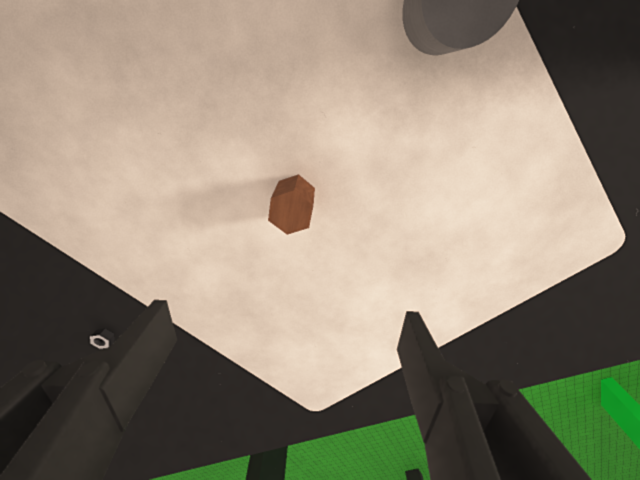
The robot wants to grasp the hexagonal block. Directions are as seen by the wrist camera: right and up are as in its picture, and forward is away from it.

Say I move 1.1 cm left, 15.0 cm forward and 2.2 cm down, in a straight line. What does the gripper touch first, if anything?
Nothing

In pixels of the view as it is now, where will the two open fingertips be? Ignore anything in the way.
(243, 299) and (343, 303)
